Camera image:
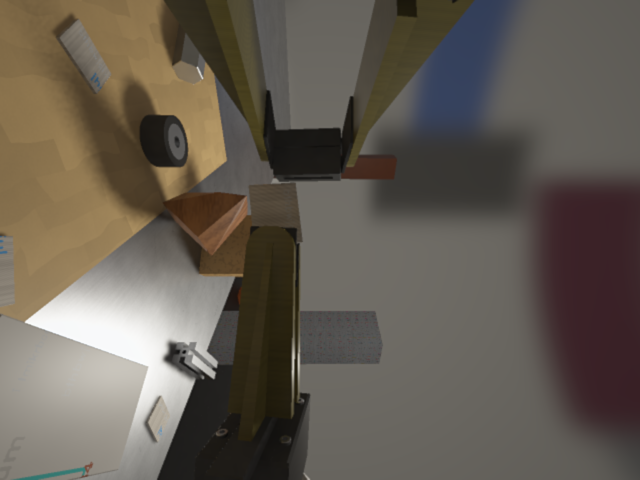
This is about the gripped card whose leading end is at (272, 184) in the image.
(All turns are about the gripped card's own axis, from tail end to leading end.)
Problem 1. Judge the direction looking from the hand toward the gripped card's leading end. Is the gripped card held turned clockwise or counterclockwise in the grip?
Clockwise
